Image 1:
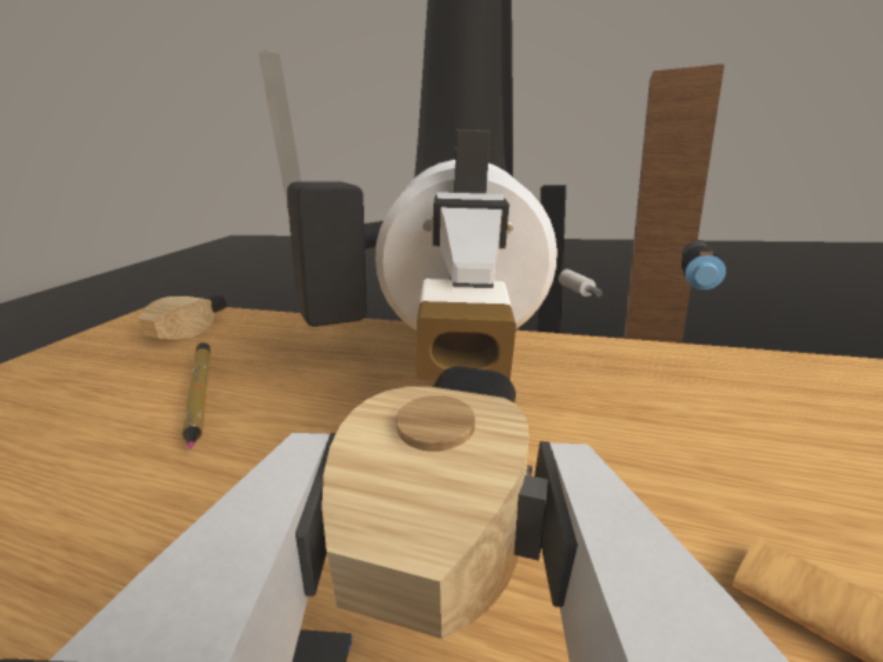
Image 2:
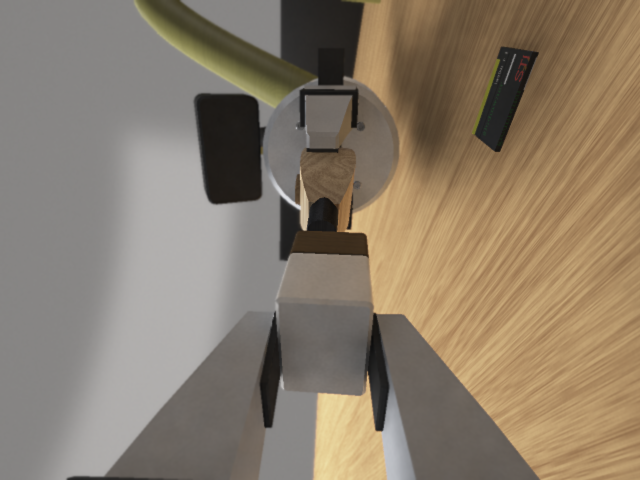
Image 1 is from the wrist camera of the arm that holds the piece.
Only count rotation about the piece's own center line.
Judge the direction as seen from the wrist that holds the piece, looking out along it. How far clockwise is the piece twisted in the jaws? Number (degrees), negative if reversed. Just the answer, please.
-3.0

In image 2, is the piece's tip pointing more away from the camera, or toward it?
toward

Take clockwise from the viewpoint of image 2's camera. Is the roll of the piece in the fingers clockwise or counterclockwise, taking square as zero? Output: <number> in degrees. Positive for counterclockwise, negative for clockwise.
-3.0
